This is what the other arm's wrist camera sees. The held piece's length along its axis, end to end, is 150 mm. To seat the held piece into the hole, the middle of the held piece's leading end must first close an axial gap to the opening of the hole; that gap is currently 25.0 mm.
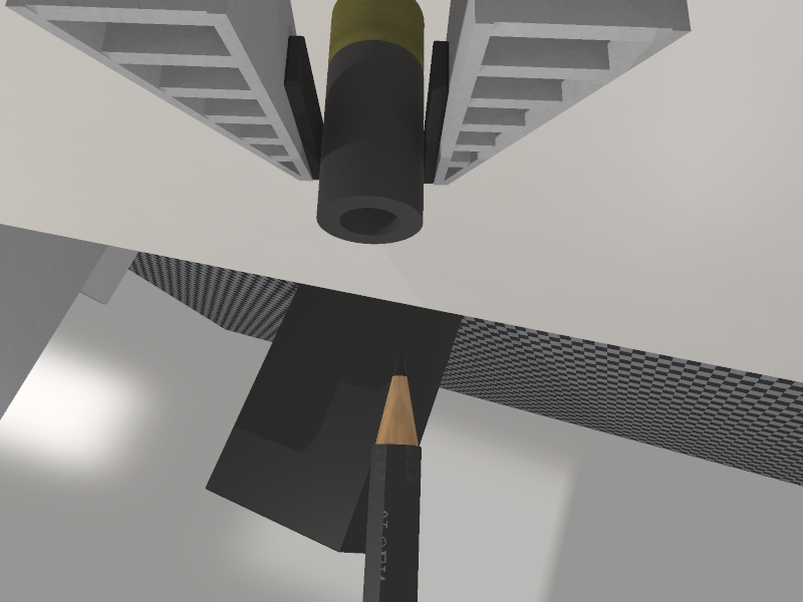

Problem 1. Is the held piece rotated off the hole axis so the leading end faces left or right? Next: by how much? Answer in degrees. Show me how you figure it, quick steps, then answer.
Leading end at (400, 355)
30 mm back along its center line: (391, 576)
If it were straight, that would be at (396, 575)
The difference has a component of 5.5 px left
At about 7.49 px/mm, that's 5.5 / 7.49 = 0.7 mm
Its rear end leans asin(0.7 / 30) = 1° that way, so its leading end points right
Final answer: Right, 1 degree

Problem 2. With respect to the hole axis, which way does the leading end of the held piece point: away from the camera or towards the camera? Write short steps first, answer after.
Leading end at (400, 355)
30 mm back along its center line: (391, 576)
If it were straight, that would be at (396, 575)
The difference has a component of 1.3 px towards the camera
At about 1.6 px/mm, that's 1.3 / 1.6 = 0.8 mm
Its rear end leans asin(0.8 / 30) = 2° that way, so its leading end points away from the camera
Final answer: Away

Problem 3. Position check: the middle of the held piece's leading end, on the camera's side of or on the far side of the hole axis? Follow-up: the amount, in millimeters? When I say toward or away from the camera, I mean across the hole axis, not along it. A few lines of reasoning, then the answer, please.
Leading end at (400, 355), hole at (370, 222)
Gap along the axis ≈ 25.0 mm
Pushed straight in, it lands at (403, 208)
Its miss has a component of 15.2 px towards the camera
Scale that way ≈ 2.69 px/mm
Offset = 15.2 / 2.69 = 5.7 mm
Final answer: Camera's side, 5.7 mm

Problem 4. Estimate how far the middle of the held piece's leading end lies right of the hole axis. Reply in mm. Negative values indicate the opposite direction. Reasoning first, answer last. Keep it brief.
Leading end at (400, 355), hole at (370, 222)
Gap along the axis ≈ 25.0 mm
Pushed straight in, it lands at (403, 208)
Its miss has a component of 33.0 px right
Scale that way ≈ 5.81 px/mm
Offset = 33.0 / 5.81 = 5.7 mm
Final answer: 5.7

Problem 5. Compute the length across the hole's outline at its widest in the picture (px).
61 px

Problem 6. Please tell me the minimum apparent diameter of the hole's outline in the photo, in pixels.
27 px

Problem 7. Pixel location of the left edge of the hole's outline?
(339, 221)

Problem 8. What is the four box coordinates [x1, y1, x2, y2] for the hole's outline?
[339, 207, 400, 235]

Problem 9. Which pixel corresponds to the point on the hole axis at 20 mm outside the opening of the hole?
(365, 331)

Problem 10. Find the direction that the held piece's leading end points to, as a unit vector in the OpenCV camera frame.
[0.04, -0.94, 0.33]

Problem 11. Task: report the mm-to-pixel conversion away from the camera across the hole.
2.5
